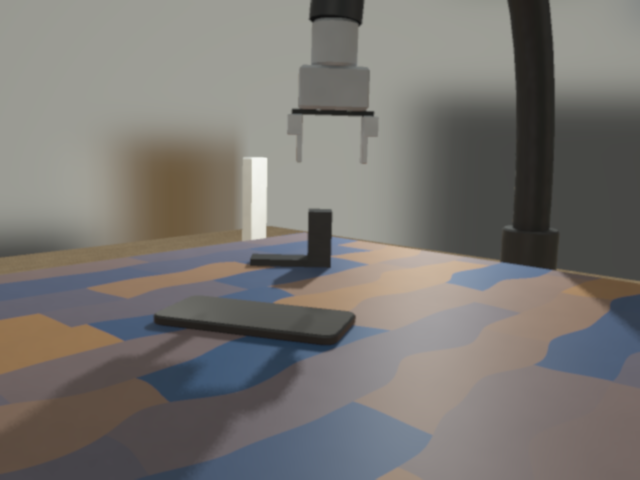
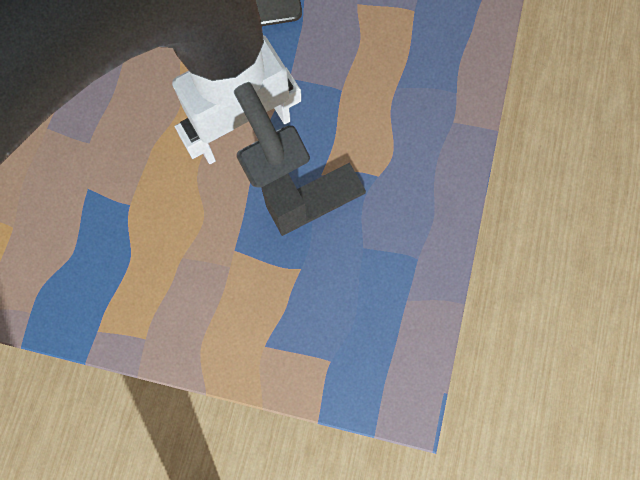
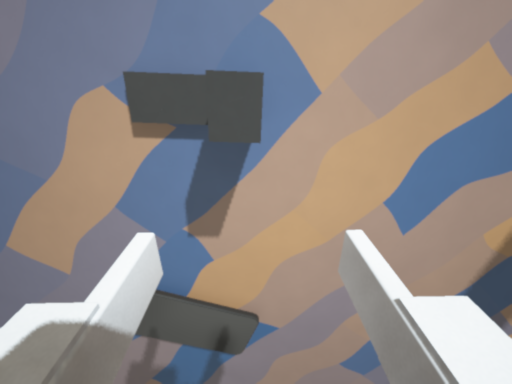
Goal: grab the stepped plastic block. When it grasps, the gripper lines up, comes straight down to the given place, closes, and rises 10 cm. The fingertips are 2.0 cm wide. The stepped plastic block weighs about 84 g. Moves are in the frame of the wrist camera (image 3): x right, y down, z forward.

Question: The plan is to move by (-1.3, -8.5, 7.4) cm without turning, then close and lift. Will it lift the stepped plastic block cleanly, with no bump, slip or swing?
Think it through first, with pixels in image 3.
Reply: Open fingertips: (184, 103) and (282, 102)
Their height above the table: 2.6 cm
Way in: clear.
The fingers overlap it by 4.3 cm from their tips.
Width at the pads: 2.9 cm
Once gripped, the pads press on it head-on.
Weight: about 84 g
Center of mass: (221, 103), 1.2 cm horizontally from the middle of where it's gripped
The pads can hold that.
Answer: Yes.
